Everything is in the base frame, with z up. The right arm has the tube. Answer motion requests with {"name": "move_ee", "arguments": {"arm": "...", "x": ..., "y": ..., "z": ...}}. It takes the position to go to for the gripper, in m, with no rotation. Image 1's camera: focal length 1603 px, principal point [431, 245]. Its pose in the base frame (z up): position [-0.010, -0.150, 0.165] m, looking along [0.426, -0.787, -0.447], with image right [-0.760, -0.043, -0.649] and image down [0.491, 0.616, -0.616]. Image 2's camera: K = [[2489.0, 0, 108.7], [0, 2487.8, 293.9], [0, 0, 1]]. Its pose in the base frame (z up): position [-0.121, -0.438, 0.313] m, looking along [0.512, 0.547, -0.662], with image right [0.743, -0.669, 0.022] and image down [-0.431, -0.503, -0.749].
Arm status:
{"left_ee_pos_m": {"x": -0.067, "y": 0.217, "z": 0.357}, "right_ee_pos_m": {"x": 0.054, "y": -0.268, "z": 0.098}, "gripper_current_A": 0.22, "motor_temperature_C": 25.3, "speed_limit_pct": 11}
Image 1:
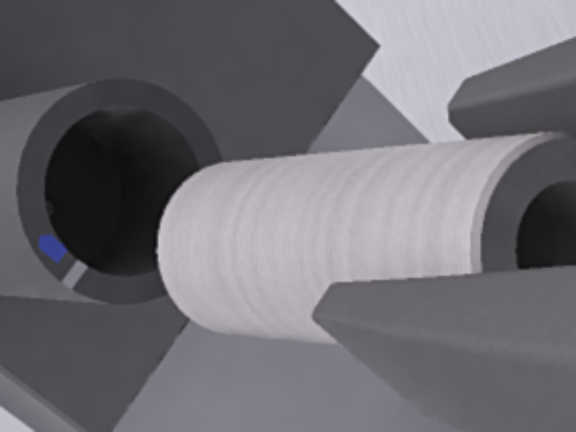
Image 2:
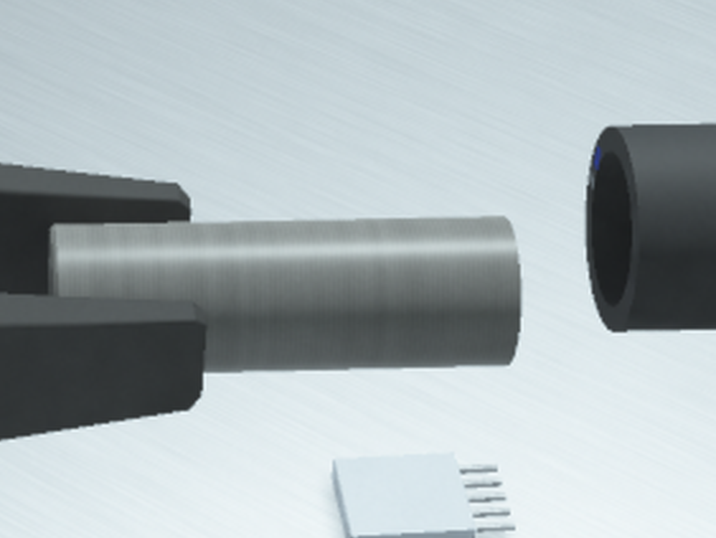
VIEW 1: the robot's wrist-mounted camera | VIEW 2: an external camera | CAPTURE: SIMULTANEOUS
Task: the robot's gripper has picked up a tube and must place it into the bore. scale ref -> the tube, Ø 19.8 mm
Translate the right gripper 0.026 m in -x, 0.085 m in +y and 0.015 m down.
{"name": "move_ee", "arguments": {"arm": "right", "x": 0.028, "y": -0.183, "z": 0.083}}
